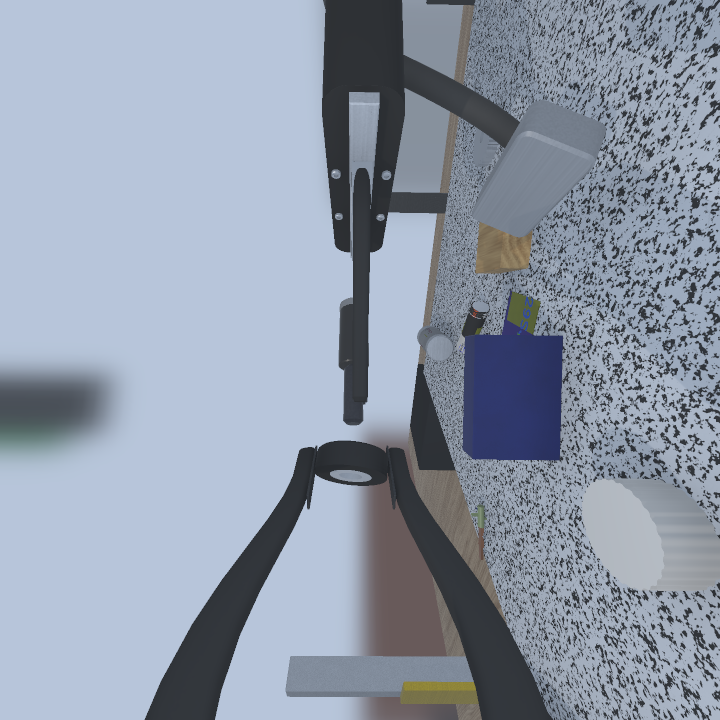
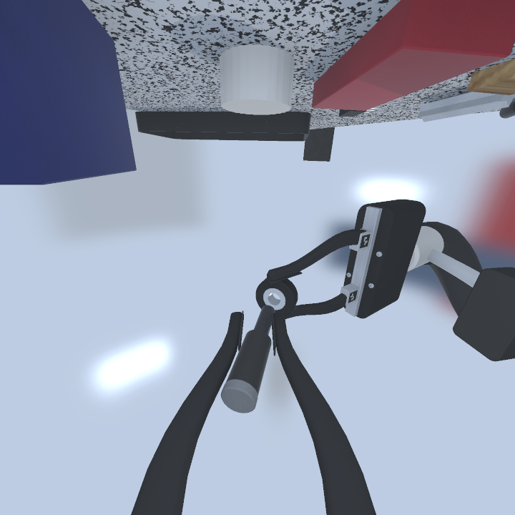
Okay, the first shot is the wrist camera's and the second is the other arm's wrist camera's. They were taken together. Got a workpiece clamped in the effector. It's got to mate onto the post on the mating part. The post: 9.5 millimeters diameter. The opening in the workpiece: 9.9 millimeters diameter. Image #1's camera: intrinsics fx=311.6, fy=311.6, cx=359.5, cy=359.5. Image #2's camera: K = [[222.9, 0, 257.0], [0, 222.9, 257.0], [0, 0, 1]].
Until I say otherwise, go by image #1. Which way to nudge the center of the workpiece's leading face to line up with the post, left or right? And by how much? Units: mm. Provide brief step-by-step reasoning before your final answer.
Leading end at (353, 453), post at (353, 423)
Gap along the axis ≈ 13.4 mm
Pushed straight on, it lands at (353, 423)
Its miss has a component of 0.2 px right
Scale that way ≈ 2.14 px/mm
Offset = 0.2 / 2.14 = 0.1 mm
Answer: left, 0.1 mm
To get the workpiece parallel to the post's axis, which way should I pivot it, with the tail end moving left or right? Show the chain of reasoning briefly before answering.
Leading end at (353, 453)
10 mm back along its center line: (350, 475)
If it were straight, that would be at (352, 476)
The difference has a component of 2.2 px left
At about 2.32 px/mm, that's 2.2 / 2.32 = 0.9 mm
Its tail end leans asin(0.9 / 10) = 5° that way, so its leading end points right
Answer: right
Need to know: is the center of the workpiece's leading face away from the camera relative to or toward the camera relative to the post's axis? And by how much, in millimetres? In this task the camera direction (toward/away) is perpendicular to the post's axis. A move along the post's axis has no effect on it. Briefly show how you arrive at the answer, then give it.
Image #1: leading end at (353, 453), post at (353, 423)
Image #2: leading end at (274, 299), post at (268, 309)
Let g be the gap along the axis, d the offset away from image #1's camera, and s the offset to the right in image #1
s ≈ 0.1 mm
In image #1 it looks 12.8 mm out along the axis: 0.97 g + 0.23 d = 12.8
In image #2 it looks 1.3 mm across the axis (right is positive): -0.97 d - 0.23 s = 1.3
Solving: g = 13.5 mm, d = -1.4 mm
Answer: toward, 1.4 mm
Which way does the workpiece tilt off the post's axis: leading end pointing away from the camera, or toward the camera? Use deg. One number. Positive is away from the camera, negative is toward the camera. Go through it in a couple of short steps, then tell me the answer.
If it were straight, the workpiece would be seen about 82° from end-on
It's seen about 72° from end-on
Its tail end leans 82 - 72 = 10° toward the camera, so its leading end points away from the camera
Answer: 10
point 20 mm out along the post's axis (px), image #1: (352, 468)
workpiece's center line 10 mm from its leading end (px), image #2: (278, 293)
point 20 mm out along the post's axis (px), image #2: (273, 294)
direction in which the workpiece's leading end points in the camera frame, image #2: [-0.41, 0.27, -0.87]
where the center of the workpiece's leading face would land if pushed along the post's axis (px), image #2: (270, 309)
